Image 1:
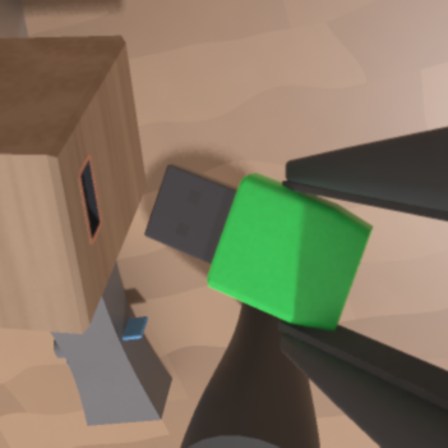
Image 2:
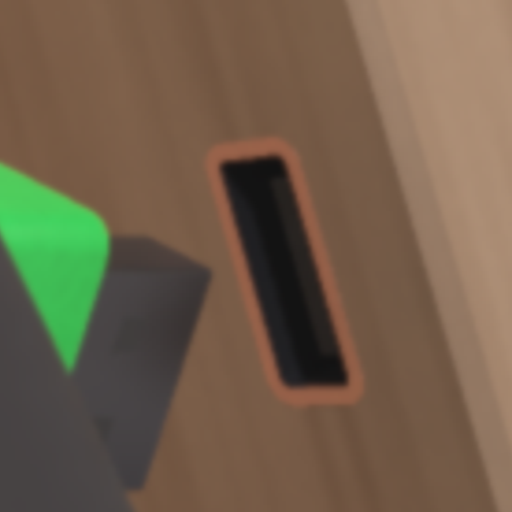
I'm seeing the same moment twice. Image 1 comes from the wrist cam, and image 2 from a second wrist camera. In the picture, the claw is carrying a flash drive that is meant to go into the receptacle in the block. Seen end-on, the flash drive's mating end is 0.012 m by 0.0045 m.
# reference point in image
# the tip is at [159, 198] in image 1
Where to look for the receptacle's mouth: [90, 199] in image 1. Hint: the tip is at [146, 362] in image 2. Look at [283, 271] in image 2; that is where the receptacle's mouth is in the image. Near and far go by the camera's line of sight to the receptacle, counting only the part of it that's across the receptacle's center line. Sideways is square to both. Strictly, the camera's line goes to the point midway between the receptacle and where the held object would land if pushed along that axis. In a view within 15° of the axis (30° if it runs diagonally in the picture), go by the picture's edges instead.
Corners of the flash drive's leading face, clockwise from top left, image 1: [167, 163], [175, 162], [151, 232], [143, 235]
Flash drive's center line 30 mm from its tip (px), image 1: [342, 273]
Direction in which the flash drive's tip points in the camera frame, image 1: [-0.89, -0.32, 0.32]
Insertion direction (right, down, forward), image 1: [-0.96, 0.01, 0.27]
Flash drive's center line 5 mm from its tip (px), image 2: [86, 364]
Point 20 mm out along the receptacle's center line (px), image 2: [11, 384]
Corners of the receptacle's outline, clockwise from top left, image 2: [216, 161], [284, 152], [353, 387], [282, 388]
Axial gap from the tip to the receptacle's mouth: 1.21 cm
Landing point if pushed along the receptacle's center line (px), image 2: [305, 294]
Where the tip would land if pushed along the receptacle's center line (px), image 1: [87, 196]

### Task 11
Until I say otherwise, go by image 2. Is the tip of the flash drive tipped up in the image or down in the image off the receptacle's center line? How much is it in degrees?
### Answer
Down, 12 degrees

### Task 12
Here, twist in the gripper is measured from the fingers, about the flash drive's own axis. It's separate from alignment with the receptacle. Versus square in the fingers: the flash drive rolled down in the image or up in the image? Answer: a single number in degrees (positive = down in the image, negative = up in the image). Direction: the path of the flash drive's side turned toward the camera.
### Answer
1

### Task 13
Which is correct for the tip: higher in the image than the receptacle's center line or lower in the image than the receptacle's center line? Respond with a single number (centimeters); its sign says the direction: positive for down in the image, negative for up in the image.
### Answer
0.15

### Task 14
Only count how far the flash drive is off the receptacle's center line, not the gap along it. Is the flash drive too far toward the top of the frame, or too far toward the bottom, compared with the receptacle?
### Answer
Too far toward the bottom

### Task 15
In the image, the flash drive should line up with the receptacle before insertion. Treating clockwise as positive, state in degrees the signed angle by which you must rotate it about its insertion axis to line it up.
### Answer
-29°

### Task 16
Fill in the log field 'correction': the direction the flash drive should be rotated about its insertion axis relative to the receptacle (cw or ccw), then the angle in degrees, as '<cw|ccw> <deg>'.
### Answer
ccw 29

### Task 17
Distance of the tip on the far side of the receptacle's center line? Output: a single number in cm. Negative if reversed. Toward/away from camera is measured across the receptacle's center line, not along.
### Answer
-0.08

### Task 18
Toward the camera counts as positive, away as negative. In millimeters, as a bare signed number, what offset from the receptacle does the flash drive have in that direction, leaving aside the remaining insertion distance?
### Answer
0.8

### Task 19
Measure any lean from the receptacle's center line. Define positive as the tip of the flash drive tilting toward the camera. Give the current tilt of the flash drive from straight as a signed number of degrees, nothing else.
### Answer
-16

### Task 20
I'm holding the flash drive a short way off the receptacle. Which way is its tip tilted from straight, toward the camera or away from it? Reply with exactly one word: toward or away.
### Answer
away

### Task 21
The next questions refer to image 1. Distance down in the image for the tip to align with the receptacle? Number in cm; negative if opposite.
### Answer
0.05

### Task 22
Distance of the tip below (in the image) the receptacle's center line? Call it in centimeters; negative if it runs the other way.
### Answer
-0.05

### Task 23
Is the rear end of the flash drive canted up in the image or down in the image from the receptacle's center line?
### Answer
Down

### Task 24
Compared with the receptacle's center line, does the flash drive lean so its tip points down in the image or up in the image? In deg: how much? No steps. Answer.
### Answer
Up, 20 degrees
